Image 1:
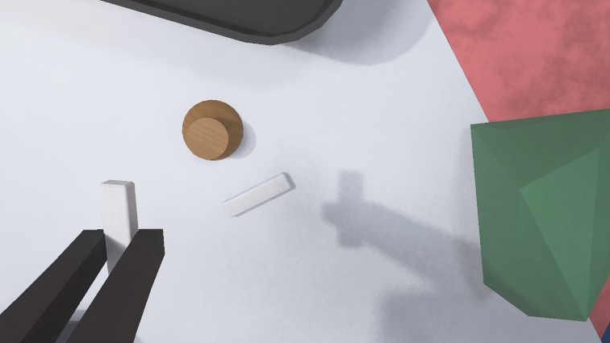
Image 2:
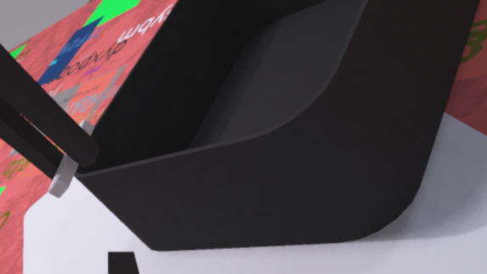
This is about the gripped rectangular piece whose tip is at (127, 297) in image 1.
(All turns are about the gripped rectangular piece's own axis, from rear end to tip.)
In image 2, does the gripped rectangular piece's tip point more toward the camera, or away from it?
toward
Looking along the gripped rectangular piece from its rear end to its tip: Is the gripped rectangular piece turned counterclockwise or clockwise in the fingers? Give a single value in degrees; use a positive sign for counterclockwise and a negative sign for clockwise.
-18
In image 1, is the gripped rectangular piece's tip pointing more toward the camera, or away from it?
away
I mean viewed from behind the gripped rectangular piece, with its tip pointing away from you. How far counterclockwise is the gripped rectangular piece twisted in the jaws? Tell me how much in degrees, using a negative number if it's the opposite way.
-18
